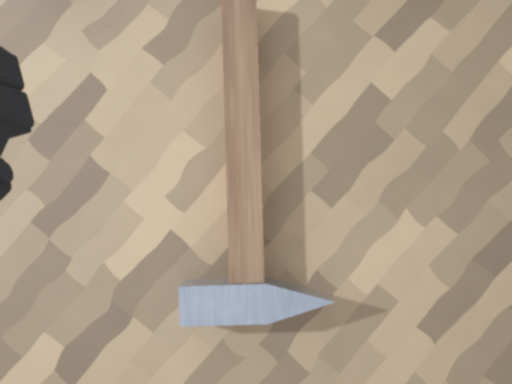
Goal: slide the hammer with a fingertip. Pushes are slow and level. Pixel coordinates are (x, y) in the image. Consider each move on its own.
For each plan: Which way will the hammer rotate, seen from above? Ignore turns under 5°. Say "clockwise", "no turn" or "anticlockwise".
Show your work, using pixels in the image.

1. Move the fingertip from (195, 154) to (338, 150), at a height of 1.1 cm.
Center of mass: (242, 282)
Looking along the push, its line passes 7.5 cm left of the center of mass.
Pushing on the left turns it clockwise.
Answer: clockwise

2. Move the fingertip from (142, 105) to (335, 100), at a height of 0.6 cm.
Center of mass: (242, 282)
Looking along the push, its line passes 10.5 cm left of the center of mass.
Pushing on the left turns it clockwise.
Answer: clockwise

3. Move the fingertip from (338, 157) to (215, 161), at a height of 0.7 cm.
Center of mass: (242, 282)
Looking along the push, its line passes 7.1 cm right of the center of mass.
Pushing on the right turns it counterclockwise.
Answer: anticlockwise

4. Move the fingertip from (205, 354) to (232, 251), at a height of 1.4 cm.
Center of mass: (242, 282)
Looking along the push, its line passes 1.0 cm left of the center of mass.
Pushing on the left turns it clockwise.
Answer: clockwise

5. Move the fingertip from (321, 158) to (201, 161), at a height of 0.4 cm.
Center of mass: (242, 282)
Looking along the push, its line passes 7.1 cm right of the center of mass.
Pushing on the right turns it counterclockwise.
Answer: anticlockwise
